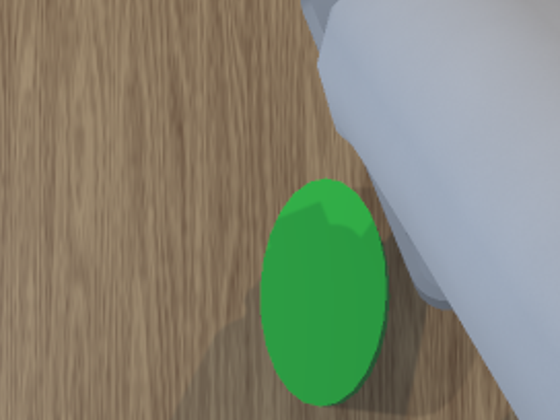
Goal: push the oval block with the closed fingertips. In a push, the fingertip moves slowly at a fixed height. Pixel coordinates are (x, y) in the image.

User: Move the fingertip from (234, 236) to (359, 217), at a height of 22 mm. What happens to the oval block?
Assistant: It slides, and turns clockwise by about 40° (seen from above).
